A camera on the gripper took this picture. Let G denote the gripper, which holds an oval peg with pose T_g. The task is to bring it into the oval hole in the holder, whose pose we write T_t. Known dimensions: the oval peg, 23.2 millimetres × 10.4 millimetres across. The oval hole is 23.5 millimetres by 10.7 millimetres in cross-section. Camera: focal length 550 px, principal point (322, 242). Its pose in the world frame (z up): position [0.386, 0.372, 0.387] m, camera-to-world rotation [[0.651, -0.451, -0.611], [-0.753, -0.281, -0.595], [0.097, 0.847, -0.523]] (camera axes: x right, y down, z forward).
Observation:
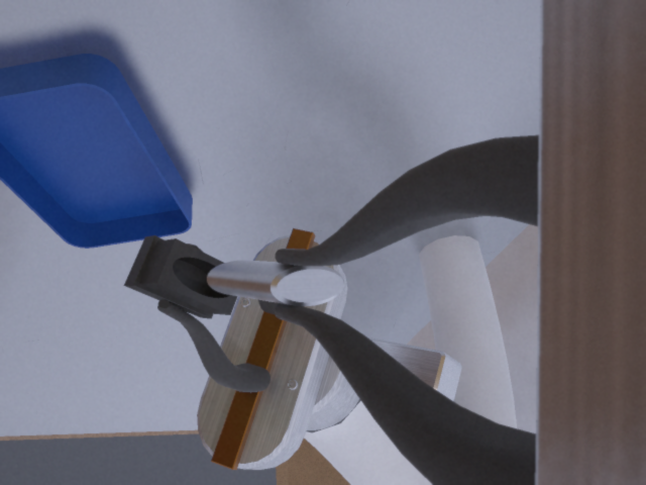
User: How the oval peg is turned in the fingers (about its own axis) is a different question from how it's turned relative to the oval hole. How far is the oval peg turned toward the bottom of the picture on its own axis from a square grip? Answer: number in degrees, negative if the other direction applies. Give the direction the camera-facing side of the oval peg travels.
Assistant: 0
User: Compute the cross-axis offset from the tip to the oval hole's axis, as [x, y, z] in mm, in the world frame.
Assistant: [-0.1, 0.8, 0.2]
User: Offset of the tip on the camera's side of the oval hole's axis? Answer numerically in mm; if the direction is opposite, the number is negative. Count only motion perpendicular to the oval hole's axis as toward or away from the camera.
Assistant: -1
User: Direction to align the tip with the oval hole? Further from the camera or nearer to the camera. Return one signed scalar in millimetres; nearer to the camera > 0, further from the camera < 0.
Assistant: +1
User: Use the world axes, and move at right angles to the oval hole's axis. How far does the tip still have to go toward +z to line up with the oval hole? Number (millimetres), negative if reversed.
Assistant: 0
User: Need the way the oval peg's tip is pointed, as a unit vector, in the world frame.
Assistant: [-0.88, 0.01, -0.48]
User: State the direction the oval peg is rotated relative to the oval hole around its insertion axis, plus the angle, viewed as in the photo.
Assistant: counterclockwise, 25°
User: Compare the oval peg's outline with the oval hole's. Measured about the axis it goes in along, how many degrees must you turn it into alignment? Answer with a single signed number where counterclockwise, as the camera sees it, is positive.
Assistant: -25 degrees
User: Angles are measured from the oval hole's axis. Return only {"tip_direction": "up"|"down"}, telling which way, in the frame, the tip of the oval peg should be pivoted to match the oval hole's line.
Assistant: {"tip_direction": "down"}
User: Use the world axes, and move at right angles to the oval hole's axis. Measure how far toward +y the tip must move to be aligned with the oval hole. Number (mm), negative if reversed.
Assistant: +1
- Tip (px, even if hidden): (240, 277)
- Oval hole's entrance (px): (204, 278)
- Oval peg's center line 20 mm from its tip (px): (278, 281)
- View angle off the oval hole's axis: 27°
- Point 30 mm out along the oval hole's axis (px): (252, 277)
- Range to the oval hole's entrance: 18.5 cm
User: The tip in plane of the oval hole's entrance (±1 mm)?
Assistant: No
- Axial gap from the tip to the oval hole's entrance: 22 mm
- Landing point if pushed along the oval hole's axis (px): (206, 277)
